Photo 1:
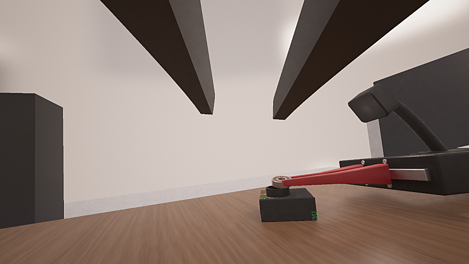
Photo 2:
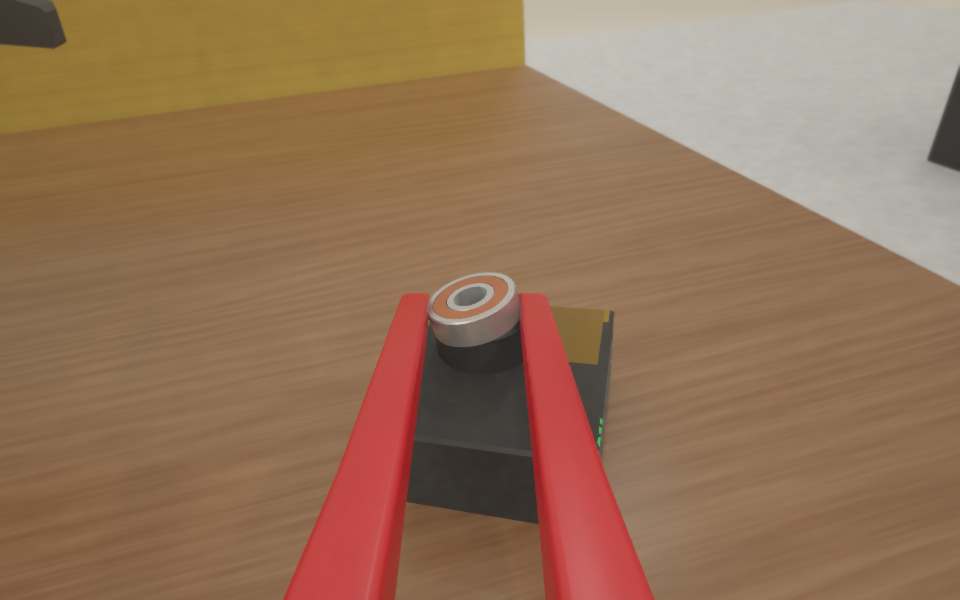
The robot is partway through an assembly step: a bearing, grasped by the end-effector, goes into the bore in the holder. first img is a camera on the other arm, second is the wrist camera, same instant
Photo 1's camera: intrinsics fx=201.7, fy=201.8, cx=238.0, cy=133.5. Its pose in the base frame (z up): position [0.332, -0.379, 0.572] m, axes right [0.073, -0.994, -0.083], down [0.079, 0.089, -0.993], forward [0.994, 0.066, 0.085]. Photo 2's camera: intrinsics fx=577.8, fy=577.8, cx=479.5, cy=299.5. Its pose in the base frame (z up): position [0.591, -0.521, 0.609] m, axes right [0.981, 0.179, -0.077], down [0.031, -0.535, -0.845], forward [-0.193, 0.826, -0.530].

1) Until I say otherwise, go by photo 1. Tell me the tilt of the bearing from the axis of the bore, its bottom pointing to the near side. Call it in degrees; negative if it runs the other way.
-11
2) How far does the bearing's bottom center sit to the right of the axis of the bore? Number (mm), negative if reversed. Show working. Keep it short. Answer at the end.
Bottom at [281, 184], bore at [277, 186]
Gap along the axis ≈ 2.3 mm
Pushed straight in, it lands at [282, 186]
Its miss has a component of 4.9 px right
Scale that way ≈ 0.91 px/mm
Offset = 4.9 / 0.91 = 5.4 mm
Final answer: 5.4
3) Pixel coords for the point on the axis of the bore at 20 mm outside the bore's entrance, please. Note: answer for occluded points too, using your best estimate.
[275, 168]
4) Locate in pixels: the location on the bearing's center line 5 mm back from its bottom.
[281, 180]
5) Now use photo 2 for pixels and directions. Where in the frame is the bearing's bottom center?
[477, 319]
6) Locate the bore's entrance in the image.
[484, 314]
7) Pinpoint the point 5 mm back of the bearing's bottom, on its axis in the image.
[472, 302]
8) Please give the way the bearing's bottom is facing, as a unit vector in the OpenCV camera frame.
[0.27, 0.83, 0.49]
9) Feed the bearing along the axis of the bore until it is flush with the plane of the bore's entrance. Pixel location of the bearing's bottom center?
[478, 326]
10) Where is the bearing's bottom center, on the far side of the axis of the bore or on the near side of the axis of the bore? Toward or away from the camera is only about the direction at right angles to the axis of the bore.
Near side
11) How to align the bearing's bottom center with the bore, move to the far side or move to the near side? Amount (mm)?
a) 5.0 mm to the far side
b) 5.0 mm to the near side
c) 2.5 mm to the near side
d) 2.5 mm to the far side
a
